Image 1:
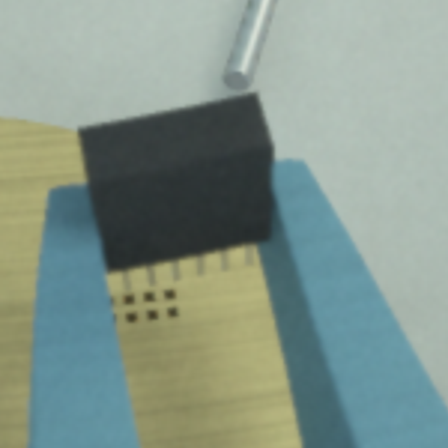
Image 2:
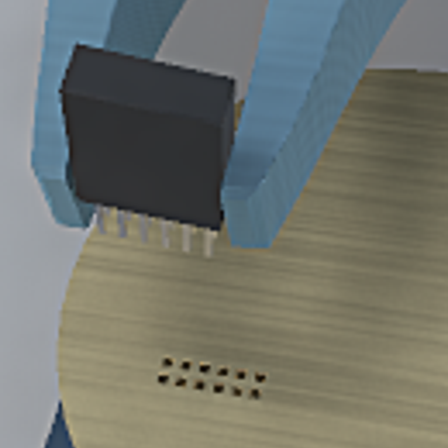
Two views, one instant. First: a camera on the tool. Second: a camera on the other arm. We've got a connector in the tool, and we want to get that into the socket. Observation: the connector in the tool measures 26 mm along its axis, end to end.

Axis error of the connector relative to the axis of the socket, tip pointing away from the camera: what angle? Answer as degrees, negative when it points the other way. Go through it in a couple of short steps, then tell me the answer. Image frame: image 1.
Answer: If it were straight, the connector would be seen about 28° from end-on
It's seen about 26° from end-on
Its back end leans 28 - 26 = 2° towards the camera, so its tip points away from the camera
Answer: +2
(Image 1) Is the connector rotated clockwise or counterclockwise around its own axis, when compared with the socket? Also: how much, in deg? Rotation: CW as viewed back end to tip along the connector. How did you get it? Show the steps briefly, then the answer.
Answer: Across its tip, its midline runs from (122, 277) to (249, 251)
Matched to the socket, that would run from (122, 276) to (249, 252)
So it's rolled about 1° counterclockwise
Answer: 1° counterclockwise
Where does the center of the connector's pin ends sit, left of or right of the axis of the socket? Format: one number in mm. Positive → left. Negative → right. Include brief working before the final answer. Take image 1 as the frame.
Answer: Tip at (186, 265), socket at (120, 309)
Gap along the axis ≈ 22.5 mm
Pushed straight in, it lands at (164, 347)
Its miss has a component of 51.4 px right
Scale that way ≈ 8.26 px/mm
Offset = 51.4 / 8.26 = 6.2 mm
Answer: -6.2
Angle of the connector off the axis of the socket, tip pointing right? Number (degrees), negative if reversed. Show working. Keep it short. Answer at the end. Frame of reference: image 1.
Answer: Tip at (186, 265)
20 mm back along its center line: (177, 170)
If it were straight, that would be at (211, 166)
The difference has a component of 32.6 px left
At about 11.05 px/mm, that's 32.6 / 11.05 = 3.0 mm
Its back end leans asin(3.0 / 20) = 9° that way, so its tip points right
Answer: +9
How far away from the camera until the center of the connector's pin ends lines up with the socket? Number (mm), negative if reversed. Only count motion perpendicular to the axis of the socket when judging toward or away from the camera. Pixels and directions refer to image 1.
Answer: +4.0
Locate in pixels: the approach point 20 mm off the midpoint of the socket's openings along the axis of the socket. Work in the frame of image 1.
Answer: (133, 233)
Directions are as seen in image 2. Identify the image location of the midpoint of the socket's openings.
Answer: (211, 377)
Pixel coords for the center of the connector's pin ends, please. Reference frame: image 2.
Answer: (158, 233)
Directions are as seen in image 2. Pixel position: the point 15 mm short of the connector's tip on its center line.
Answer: (152, 152)
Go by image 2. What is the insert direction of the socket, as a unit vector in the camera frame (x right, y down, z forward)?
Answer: [0.05, 0.40, 0.92]
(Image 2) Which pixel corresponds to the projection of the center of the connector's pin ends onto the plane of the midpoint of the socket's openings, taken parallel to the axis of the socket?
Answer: (189, 335)
